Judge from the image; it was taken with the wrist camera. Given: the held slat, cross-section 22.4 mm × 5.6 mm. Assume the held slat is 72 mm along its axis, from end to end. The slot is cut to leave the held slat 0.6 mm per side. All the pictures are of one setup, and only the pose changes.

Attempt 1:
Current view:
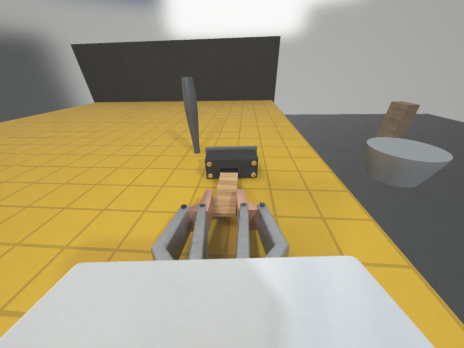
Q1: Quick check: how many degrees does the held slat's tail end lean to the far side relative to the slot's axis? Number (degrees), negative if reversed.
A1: 0.7
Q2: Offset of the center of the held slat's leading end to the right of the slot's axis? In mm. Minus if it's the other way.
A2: 0.2
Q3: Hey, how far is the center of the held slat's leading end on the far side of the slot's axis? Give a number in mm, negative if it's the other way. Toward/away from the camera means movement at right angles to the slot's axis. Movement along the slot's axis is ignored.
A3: 2.1
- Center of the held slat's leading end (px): (229, 174)
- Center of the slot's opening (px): (229, 170)

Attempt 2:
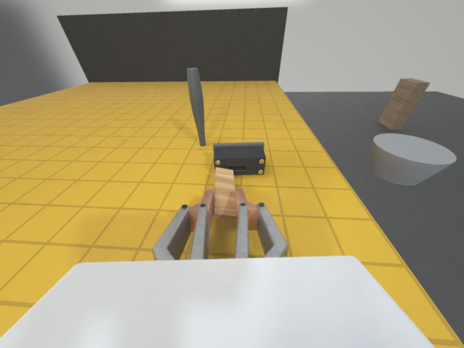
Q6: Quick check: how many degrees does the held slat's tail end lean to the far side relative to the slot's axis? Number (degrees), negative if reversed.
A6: 1.1
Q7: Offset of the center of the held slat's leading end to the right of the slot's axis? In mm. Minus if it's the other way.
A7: -17.4
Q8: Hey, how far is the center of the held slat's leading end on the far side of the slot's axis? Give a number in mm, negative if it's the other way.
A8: -6.6
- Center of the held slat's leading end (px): (224, 170)
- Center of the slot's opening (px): (237, 168)
